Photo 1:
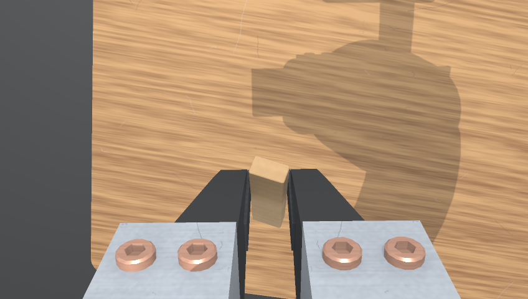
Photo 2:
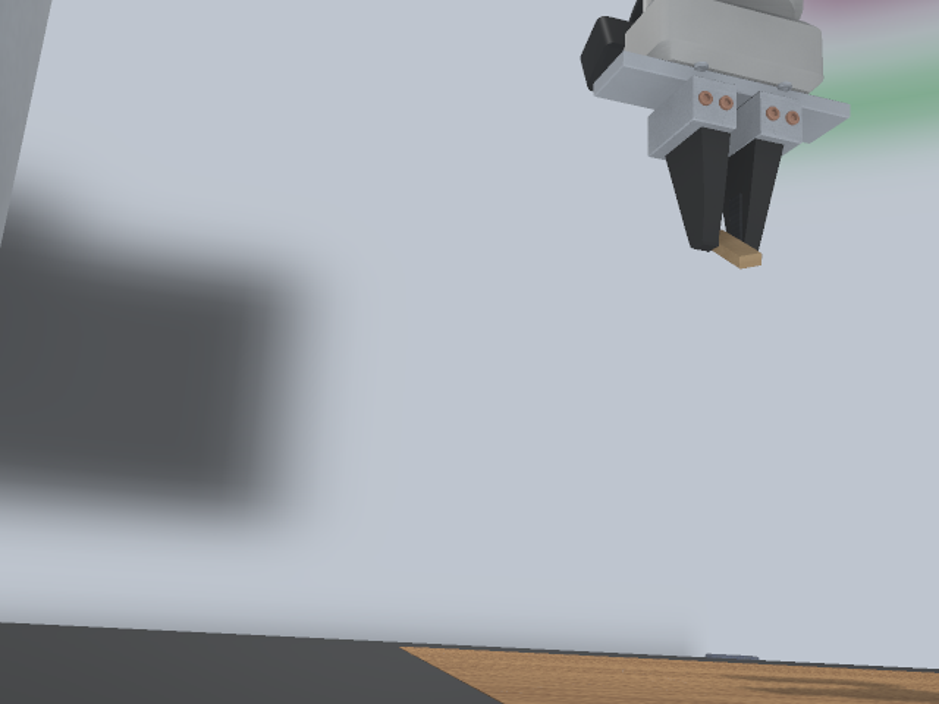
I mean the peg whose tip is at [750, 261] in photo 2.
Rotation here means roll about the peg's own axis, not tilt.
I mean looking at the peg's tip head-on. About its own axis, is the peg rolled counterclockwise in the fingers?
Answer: yes
